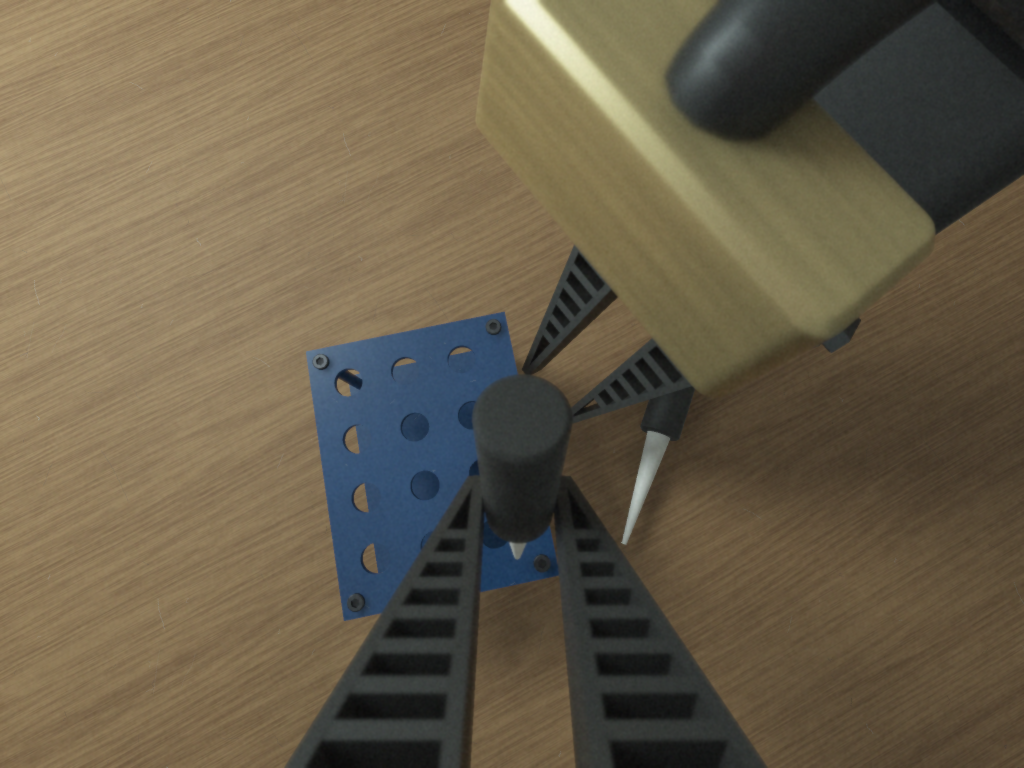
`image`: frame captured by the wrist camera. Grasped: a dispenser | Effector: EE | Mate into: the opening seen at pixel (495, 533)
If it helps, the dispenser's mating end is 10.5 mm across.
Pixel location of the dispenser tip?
(517, 556)
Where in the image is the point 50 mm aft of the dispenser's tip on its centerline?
(518, 511)
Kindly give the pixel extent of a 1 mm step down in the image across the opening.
2.8
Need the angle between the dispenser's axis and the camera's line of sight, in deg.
13 deg
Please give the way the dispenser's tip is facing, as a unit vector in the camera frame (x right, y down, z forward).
[0.00, 0.52, 0.86]
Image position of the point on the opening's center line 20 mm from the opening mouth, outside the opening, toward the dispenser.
(492, 540)
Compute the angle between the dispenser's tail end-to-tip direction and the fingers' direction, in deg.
60 deg
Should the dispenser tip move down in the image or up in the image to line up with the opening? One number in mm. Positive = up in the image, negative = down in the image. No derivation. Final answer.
7.1
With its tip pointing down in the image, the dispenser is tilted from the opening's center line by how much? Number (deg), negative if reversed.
21
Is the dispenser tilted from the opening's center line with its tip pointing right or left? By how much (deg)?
Left, 1 deg
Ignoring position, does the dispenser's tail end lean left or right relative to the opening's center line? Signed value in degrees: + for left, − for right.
-1
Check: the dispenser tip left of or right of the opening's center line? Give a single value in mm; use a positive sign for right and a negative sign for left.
8.1
